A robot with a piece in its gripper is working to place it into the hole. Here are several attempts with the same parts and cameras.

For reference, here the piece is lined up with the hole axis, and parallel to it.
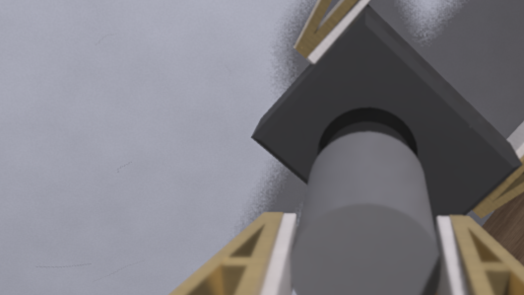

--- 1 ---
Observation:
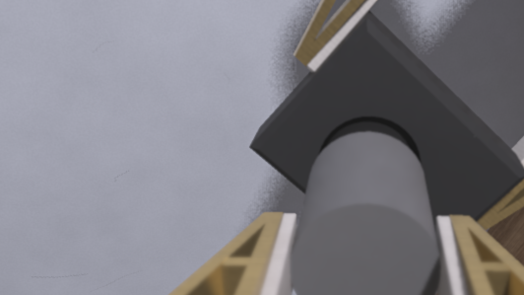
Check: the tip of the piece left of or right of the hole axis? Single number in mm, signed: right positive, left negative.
-0.4
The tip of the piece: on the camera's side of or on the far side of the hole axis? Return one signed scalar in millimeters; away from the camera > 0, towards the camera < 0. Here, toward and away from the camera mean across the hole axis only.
-0.6
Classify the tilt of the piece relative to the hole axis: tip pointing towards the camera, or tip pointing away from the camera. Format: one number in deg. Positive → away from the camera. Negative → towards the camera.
-1
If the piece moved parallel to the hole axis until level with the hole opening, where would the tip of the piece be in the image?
[367, 163]
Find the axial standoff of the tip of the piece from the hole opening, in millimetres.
0.3 mm

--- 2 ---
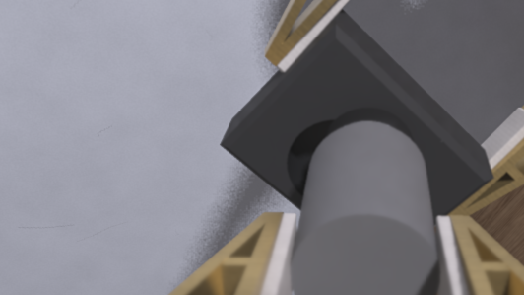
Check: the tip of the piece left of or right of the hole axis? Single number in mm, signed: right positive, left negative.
6.4
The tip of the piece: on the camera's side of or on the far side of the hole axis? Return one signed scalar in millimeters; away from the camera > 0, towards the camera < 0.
-5.9
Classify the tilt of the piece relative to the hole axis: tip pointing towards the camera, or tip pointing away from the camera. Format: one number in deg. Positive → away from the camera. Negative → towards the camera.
0
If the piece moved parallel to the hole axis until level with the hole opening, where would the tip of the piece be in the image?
[368, 144]
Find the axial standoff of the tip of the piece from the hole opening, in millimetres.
2.0 mm
